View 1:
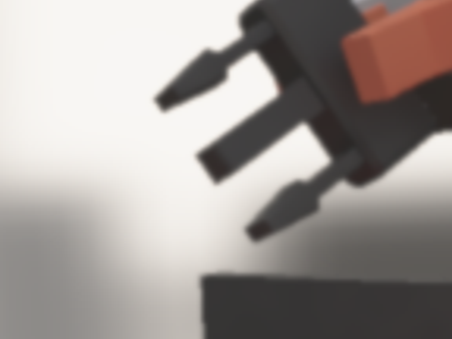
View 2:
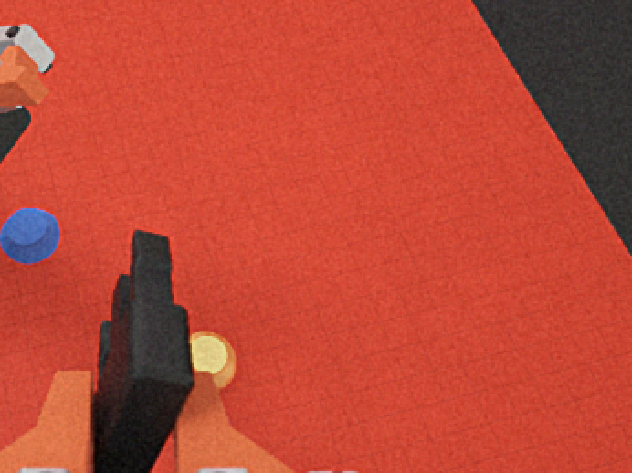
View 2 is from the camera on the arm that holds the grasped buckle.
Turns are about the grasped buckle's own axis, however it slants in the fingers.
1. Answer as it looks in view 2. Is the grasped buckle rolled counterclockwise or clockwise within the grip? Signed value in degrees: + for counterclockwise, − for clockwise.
-16
